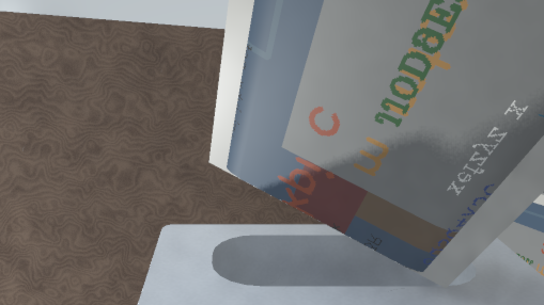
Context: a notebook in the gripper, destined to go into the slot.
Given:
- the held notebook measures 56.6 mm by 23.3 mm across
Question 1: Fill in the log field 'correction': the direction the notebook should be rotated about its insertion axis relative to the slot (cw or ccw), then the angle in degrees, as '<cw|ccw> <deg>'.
ccw 29
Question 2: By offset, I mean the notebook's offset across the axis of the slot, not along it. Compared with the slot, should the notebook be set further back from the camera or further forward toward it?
Further forward
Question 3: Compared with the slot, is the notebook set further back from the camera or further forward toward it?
Further back
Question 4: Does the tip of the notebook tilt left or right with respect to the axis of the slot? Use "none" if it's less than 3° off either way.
Left
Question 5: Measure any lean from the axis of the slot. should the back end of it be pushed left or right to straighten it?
left
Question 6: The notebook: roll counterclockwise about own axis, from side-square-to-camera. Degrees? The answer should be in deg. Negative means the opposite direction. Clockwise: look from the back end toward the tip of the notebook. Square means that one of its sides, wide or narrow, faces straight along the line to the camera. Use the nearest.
-6
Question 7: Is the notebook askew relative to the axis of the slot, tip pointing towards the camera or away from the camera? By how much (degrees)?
Away, 25°
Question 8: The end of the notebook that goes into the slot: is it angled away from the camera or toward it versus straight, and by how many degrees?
Away from the camera, 25°
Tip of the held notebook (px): (339, 191)
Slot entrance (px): (339, 257)
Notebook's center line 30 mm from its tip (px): (400, 62)
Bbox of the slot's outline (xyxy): [212, 235, 476, 286]
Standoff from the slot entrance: 14.9 mm
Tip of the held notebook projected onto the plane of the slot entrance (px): (331, 252)
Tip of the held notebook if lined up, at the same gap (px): (348, 195)
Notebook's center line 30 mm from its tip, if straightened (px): (359, 34)
